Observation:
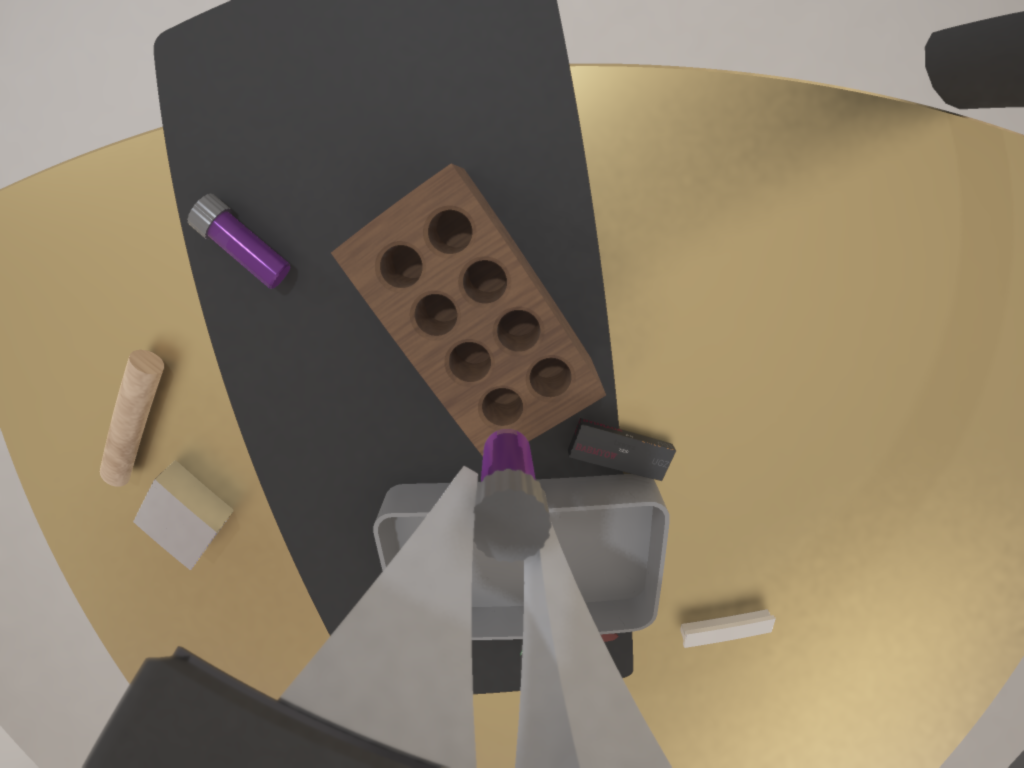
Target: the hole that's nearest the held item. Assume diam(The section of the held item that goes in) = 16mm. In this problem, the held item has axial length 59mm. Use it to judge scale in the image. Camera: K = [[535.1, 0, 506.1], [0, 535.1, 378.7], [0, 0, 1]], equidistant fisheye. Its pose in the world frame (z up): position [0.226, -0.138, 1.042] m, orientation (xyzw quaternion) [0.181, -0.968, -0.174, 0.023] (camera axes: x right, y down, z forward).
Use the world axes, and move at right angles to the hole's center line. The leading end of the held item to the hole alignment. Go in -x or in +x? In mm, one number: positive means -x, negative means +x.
-1.4

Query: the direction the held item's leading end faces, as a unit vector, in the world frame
[-0.03, 0.16, -0.99]

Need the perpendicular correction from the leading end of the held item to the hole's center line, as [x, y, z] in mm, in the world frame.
[1.4, 3.9, 0.0]

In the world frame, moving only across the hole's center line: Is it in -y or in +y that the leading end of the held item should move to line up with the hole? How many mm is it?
+y, 3.9 mm

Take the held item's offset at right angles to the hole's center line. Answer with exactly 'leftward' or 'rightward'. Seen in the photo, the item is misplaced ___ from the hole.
rightward

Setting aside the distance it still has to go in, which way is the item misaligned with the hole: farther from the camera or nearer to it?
Nearer

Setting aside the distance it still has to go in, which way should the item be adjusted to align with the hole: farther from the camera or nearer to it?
Farther

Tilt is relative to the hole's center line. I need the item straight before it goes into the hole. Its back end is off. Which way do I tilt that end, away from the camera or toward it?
Away from the camera.

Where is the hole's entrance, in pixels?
(502, 408)

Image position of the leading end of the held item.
(506, 450)

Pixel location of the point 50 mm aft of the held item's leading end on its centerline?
(509, 511)

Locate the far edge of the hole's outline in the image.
(501, 427)

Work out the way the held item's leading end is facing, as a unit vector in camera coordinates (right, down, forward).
[-0.01, -0.19, 0.98]

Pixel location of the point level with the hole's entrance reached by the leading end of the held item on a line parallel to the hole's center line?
(508, 401)
